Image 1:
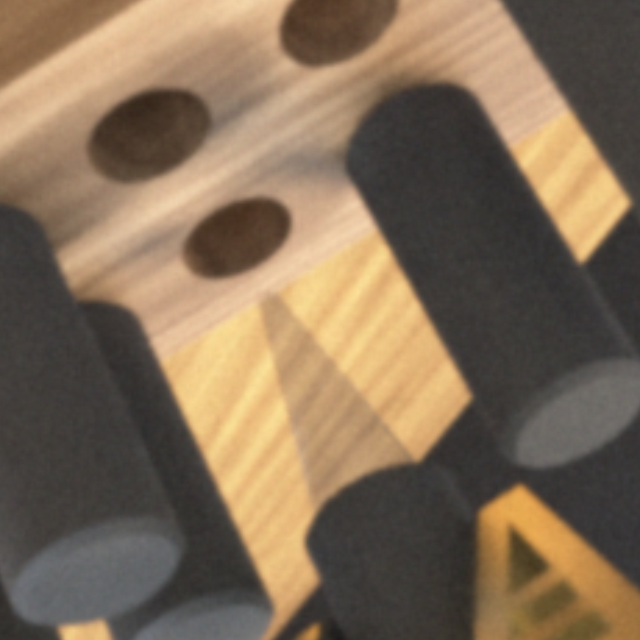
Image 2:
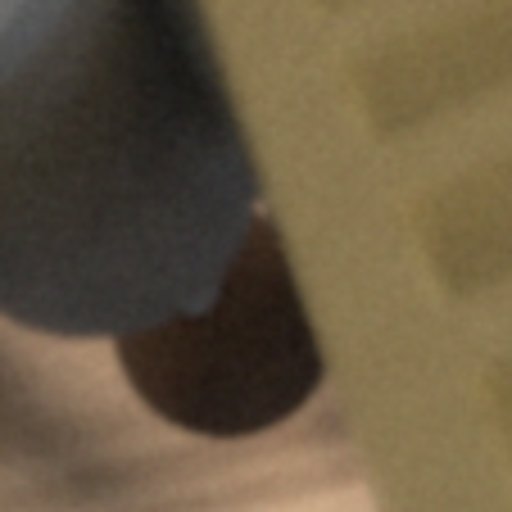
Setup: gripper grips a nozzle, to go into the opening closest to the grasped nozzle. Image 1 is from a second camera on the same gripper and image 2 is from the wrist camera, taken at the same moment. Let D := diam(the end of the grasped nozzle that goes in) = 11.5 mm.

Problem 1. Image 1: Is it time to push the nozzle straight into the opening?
Yes. It's lined up and straight, so push it straight in.
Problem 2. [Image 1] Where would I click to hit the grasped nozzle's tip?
(268, 299)
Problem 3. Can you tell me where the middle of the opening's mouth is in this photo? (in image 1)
(237, 239)
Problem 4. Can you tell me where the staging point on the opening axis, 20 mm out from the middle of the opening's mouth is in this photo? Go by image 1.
(316, 391)
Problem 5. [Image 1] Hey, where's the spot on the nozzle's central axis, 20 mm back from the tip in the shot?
(350, 458)
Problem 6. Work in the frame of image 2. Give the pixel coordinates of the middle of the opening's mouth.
(222, 320)
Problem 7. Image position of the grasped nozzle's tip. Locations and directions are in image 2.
(195, 288)
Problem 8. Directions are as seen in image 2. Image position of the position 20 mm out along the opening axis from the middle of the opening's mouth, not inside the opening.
(150, 236)
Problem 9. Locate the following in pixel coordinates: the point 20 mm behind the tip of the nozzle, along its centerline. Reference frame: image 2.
(117, 195)
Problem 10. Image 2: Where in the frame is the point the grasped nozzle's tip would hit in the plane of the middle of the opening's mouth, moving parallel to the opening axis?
(222, 320)
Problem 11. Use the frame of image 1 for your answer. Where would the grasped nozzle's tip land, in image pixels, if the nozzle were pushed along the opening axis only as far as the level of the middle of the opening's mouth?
(237, 238)
